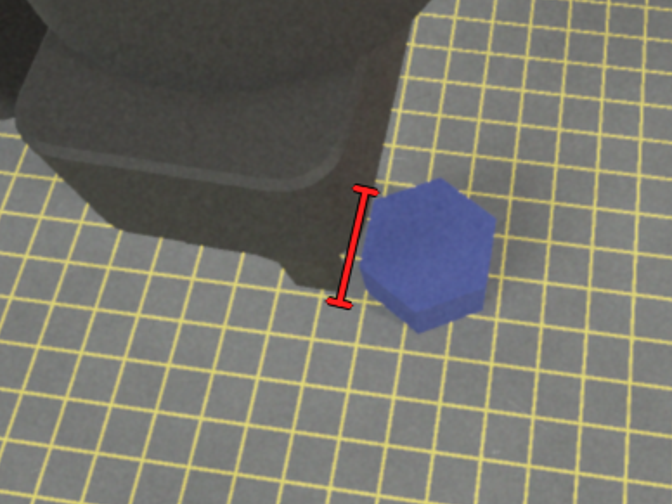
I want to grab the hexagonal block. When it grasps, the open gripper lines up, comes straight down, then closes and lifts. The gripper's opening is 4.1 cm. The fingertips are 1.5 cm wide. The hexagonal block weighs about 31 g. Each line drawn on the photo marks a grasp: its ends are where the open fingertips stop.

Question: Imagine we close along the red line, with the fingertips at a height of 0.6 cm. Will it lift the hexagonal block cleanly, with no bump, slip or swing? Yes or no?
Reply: No
